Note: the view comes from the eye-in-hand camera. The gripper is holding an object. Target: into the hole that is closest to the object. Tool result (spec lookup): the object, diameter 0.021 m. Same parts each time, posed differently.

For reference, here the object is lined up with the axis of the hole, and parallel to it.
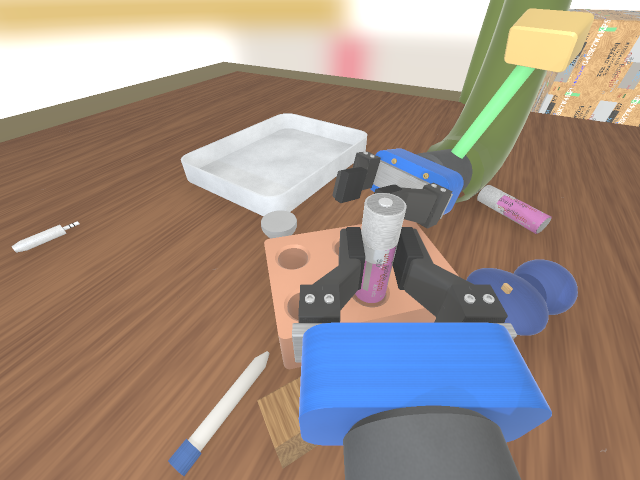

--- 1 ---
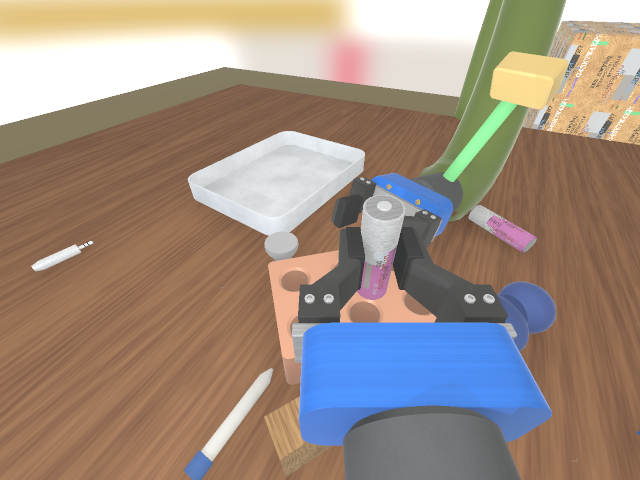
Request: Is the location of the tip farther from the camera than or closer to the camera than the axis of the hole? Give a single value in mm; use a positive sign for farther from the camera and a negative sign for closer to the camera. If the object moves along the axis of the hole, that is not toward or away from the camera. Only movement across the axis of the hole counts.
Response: 2.4

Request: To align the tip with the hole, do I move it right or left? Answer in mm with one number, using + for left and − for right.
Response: 1.0

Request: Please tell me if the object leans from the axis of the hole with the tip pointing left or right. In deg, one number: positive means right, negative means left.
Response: 0

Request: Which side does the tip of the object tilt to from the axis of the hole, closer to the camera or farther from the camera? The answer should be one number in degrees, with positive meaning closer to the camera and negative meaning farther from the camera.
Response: -6
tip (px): x=371, y=286
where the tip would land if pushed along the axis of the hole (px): x=366, y=310

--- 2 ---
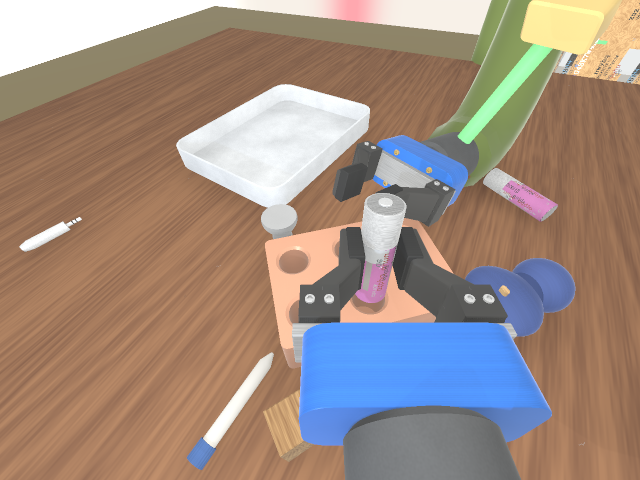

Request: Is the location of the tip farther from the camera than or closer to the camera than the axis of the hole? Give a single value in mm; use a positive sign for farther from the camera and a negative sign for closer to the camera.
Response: 0.5

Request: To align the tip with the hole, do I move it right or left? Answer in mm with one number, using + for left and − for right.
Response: -0.2

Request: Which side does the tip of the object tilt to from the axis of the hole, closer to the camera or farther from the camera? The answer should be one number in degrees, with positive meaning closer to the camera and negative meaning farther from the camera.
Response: 8
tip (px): x=369, y=290
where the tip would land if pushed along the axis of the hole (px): x=368, y=295

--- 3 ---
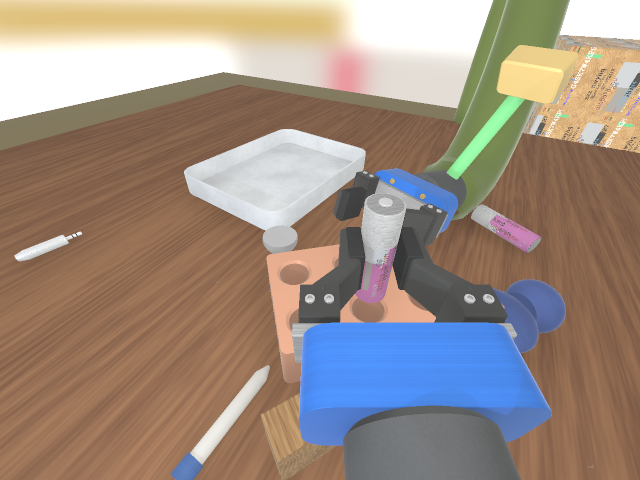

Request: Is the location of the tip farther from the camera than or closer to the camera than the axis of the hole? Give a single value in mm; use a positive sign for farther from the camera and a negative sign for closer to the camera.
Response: 2.1

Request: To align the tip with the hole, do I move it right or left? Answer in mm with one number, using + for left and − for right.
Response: -1.6

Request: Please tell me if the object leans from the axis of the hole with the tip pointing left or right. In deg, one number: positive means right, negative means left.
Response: 1

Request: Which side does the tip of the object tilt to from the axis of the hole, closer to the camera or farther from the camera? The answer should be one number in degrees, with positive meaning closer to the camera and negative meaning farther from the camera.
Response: -2
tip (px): x=369, y=290
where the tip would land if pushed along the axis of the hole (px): x=366, y=304

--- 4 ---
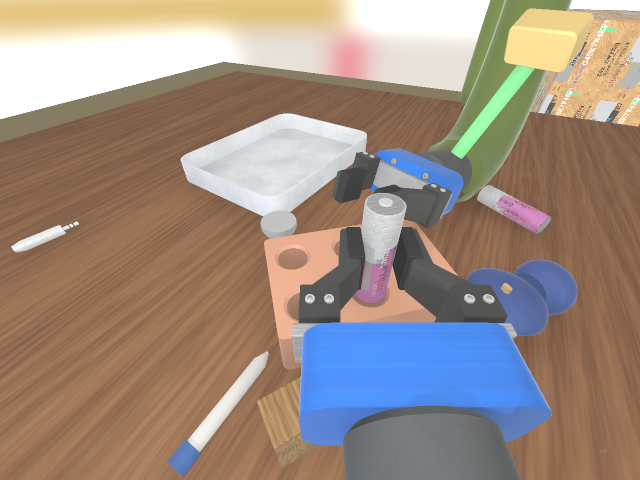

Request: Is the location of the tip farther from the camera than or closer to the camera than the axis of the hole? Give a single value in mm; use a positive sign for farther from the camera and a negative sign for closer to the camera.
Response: 0.2

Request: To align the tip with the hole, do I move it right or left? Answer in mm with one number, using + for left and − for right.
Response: 0.1

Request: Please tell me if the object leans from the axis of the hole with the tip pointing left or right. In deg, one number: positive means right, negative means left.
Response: 0

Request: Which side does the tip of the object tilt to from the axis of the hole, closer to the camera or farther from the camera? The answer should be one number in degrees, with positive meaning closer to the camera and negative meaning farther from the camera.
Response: 0
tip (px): x=369, y=290
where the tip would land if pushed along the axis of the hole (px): x=369, y=290

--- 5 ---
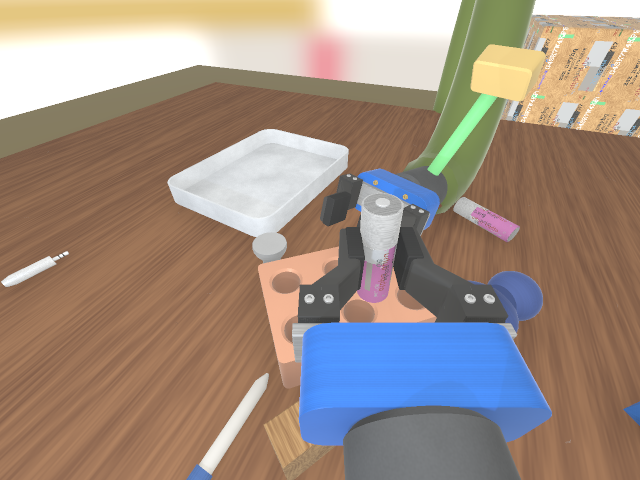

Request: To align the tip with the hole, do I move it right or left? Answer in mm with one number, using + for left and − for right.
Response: 6.4

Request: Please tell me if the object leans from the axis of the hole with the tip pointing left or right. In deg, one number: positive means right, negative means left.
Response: 3

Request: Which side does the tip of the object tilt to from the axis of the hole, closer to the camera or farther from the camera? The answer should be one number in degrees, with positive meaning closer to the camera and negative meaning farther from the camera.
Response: -1
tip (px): x=372, y=290
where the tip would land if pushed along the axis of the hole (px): x=368, y=311
